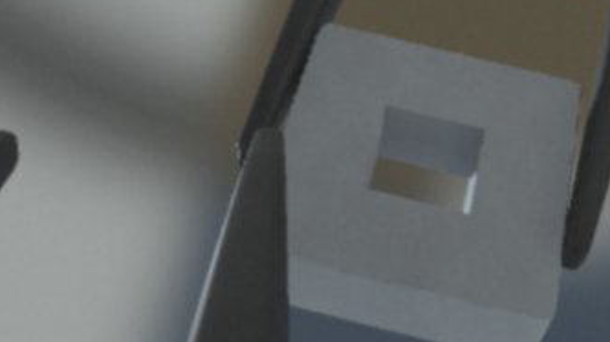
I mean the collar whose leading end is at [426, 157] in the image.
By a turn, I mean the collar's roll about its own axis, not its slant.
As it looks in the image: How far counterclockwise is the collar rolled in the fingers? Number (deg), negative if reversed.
4

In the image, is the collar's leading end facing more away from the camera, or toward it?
Toward

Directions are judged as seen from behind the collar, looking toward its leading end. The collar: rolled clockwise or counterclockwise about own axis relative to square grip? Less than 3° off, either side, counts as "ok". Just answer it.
Clockwise
